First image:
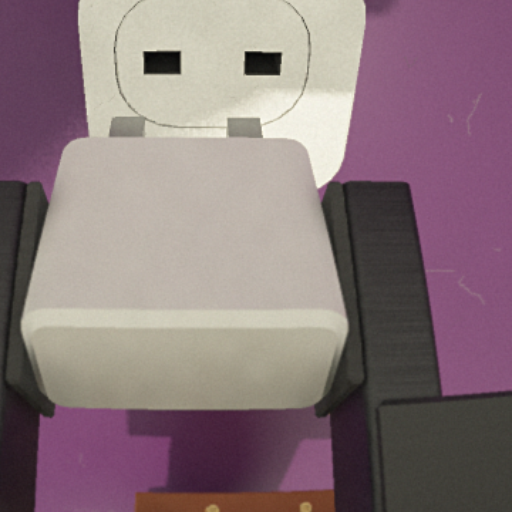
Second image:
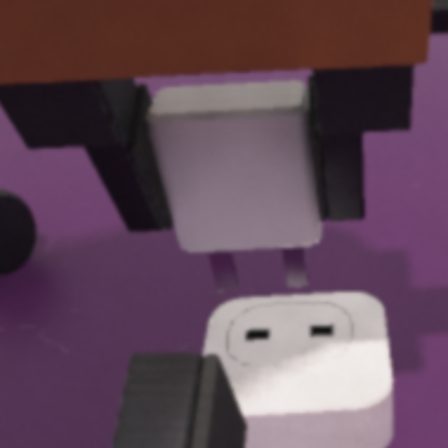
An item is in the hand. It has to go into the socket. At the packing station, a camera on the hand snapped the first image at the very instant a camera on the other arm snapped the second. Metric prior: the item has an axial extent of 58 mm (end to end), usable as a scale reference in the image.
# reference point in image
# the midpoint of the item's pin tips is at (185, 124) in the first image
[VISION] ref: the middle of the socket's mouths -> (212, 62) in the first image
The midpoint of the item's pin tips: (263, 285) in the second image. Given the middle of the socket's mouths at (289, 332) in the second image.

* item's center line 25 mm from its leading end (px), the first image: (185, 207)
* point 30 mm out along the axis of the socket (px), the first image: (218, 139)
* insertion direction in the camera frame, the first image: [0.00, -0.67, 0.75]
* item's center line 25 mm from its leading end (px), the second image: (249, 213)
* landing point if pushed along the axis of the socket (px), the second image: (272, 337)
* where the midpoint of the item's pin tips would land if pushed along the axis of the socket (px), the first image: (185, 72)

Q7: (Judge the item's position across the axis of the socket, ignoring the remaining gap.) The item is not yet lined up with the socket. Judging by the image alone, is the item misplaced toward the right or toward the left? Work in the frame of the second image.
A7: Toward the left

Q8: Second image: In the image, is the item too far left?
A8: Yes

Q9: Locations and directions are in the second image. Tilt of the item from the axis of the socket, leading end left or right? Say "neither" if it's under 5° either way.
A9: neither

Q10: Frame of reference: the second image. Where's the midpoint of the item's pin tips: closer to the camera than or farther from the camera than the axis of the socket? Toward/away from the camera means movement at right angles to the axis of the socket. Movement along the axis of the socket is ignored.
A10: closer

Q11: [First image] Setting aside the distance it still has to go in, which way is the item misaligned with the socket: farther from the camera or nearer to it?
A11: Farther

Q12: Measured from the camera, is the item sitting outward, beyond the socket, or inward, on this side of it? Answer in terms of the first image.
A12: Outward
